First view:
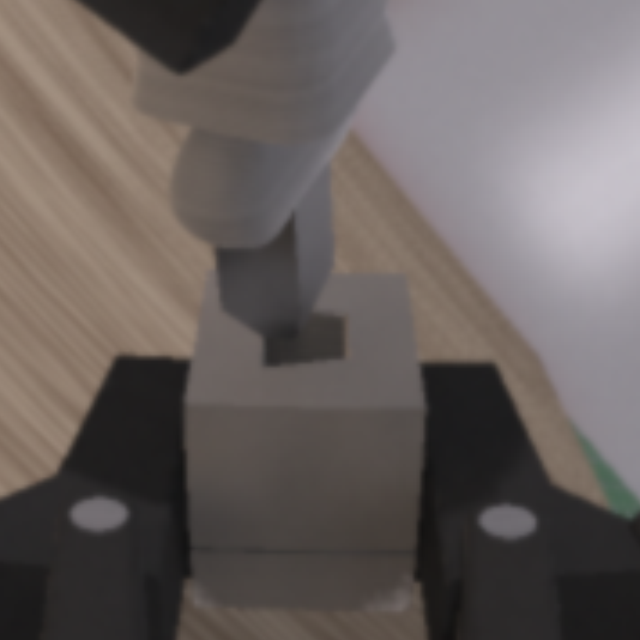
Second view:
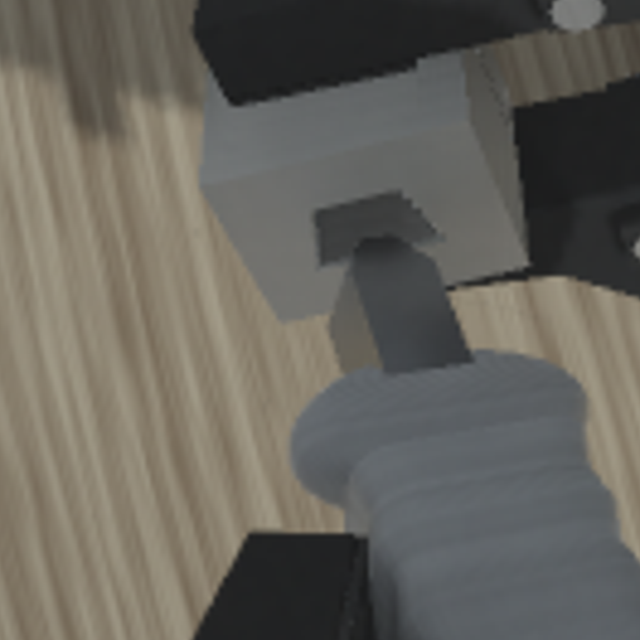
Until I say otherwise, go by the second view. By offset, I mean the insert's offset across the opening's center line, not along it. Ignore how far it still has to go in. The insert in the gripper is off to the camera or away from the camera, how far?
Away from the camera, 1.7 mm.
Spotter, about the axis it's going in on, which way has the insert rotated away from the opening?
Clockwise
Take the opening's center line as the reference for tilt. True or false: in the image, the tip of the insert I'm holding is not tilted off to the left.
False
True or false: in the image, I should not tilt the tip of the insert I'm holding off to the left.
True
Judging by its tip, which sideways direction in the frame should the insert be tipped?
Right
